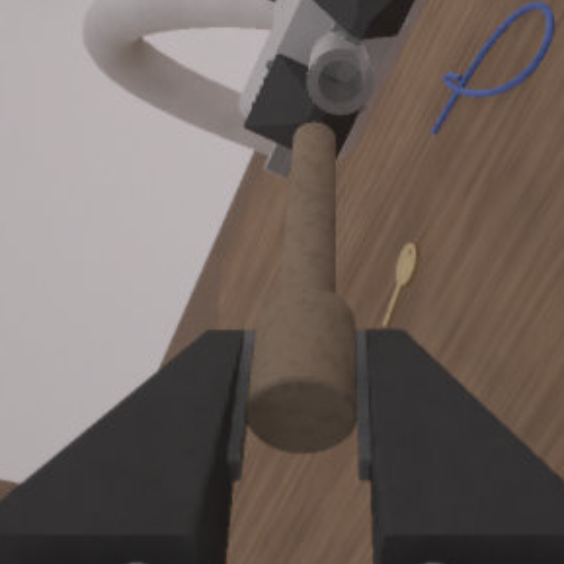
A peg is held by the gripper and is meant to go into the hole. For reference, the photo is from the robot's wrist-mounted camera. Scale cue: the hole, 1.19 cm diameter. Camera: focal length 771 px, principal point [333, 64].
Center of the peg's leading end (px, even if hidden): [314, 137]
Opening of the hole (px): [340, 81]
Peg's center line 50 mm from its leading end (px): [308, 266]
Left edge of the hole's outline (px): [318, 81]
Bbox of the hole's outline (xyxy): [318, 60, 362, 103]
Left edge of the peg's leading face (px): [299, 137]
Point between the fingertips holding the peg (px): [305, 336]

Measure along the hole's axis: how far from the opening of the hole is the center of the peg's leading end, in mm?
Can't tell exactly from nearly end-on: about 0 to 7 mm. A side view would settle it.
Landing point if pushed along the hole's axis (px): [315, 134]

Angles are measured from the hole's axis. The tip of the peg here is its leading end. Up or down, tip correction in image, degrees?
Down 16°

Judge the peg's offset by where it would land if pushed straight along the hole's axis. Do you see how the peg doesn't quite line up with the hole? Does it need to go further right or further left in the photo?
It needs to go further right.

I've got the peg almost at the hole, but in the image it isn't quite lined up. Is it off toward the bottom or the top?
bottom

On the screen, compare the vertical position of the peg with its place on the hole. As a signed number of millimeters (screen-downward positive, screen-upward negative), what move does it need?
-14 mm

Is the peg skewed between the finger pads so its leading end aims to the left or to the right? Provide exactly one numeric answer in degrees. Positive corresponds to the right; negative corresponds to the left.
0
